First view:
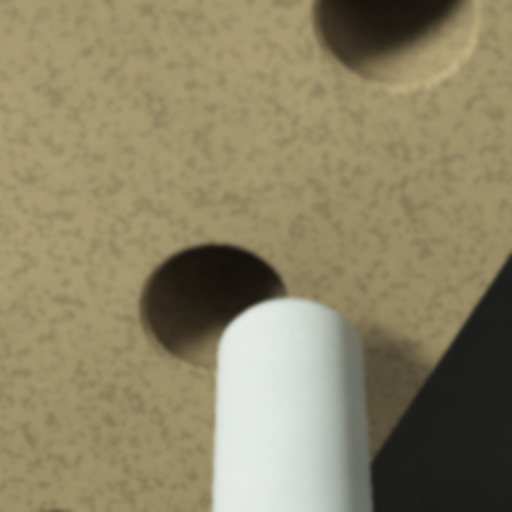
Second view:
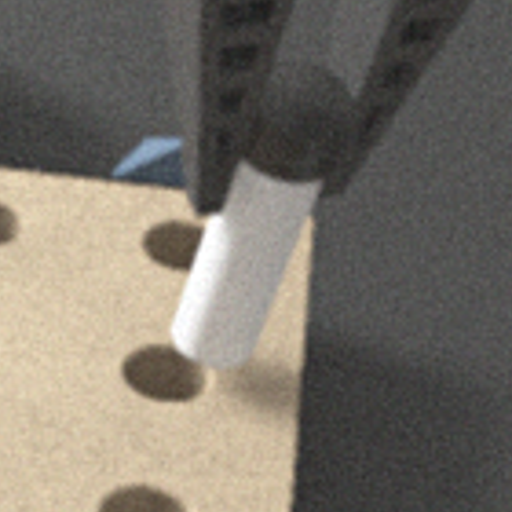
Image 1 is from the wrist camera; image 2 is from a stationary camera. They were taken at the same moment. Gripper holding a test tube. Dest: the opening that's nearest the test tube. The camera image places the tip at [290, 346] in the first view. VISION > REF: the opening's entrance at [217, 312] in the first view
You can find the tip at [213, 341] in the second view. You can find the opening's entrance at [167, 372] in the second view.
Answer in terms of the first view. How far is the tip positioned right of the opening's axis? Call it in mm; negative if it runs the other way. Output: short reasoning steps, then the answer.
Tip at [290, 346], opening at [217, 312]
Gap along the axis ≈ 4.9 mm
Pushed straight in, it lands at [292, 315]
Its miss has a component of 75.2 px right
Scale that way ≈ 10.53 px/mm
Offset = 75.2 / 10.53 = 7.1 mm
=> 7.1
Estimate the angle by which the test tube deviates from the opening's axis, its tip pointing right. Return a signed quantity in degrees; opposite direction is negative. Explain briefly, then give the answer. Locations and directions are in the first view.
Tip at [290, 346]
10 mm back along its center line: [291, 430]
If it were straight, that would be at [285, 413]
The difference has a component of 8.0 px right
At about 11.48 px/mm, that's 8.0 / 11.48 = 0.7 mm
Its tail end leans asin(0.7 / 10) = 4° that way, so its tip points left
=> -4
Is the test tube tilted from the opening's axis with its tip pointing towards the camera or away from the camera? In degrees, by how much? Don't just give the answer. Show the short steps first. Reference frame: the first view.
Tip at [290, 346]
10 mm back along its center line: [291, 430]
If it were straight, that would be at [285, 413]
The difference has a component of 17.8 px away from the camera
At about 9.63 px/mm, that's 17.8 / 9.63 = 1.8 mm
Its tail end leans asin(1.8 / 10) = 10° that way, so its tip points towards the camera
=> 10° towards
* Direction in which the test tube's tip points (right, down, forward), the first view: [-0.04, -0.52, 0.85]
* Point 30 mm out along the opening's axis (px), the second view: [190, 216]
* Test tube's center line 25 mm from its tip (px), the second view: [254, 229]
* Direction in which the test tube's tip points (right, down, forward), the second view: [-0.13, 0.55, 0.83]
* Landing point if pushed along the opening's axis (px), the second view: [209, 365]
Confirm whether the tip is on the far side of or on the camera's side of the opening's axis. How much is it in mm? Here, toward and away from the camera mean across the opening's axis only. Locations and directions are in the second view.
3.2 mm to the far side
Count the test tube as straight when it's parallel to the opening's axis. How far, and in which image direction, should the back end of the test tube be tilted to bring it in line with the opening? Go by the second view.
8° to the left
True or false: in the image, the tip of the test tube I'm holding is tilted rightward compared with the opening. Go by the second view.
False
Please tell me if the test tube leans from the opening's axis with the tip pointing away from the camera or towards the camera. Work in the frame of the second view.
Away
